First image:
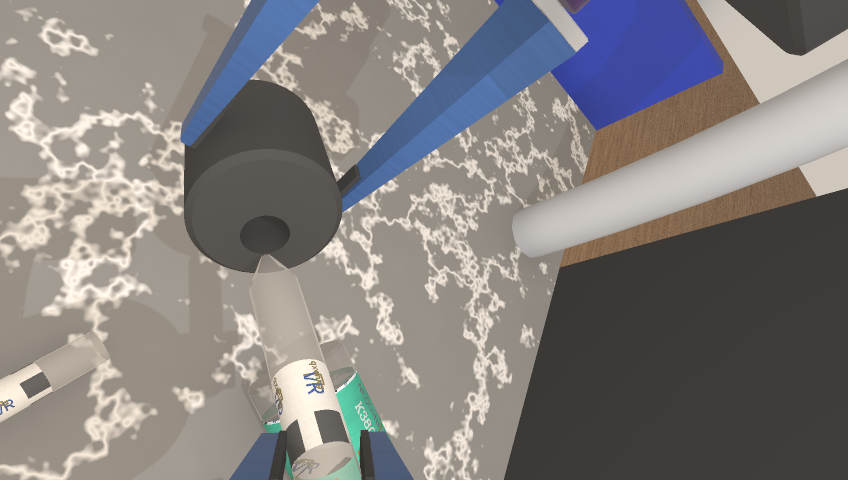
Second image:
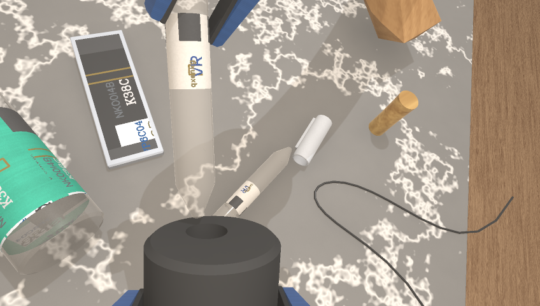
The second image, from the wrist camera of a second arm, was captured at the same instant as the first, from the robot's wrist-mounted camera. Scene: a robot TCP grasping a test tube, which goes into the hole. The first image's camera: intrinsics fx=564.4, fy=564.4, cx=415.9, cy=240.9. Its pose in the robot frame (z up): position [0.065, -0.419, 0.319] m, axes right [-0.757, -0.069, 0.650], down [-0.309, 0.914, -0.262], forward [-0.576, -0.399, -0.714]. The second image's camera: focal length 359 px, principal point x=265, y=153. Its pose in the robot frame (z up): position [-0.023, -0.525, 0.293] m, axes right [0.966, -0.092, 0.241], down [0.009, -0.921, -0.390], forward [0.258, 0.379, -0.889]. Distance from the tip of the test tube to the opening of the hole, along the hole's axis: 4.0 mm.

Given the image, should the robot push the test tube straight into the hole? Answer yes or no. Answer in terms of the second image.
No. Swing the test tube's back end 4° right and 2° away from the camera, pivoting on its tip. Move the test tube 4.0 mm right and 6.3 mm toward the camera. Then slide it straight in.
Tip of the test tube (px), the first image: x=266, y=258
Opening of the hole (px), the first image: x=265, y=235
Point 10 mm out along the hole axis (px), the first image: x=268, y=253
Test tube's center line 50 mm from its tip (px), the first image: x=297, y=369
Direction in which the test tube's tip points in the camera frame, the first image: [-0.37, -0.63, 0.69]
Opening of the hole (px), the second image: x=206, y=230
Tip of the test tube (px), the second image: x=197, y=216
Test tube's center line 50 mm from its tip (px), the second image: x=190, y=96
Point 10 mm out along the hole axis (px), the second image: x=207, y=207
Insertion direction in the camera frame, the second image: [-0.05, 0.99, 0.16]
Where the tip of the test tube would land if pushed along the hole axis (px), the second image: x=197, y=225
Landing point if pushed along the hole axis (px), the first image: x=265, y=251
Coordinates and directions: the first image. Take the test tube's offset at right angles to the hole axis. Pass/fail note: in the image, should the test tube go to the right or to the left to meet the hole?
To the right
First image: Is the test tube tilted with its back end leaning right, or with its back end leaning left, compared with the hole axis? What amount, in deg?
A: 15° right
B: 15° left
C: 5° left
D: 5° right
D
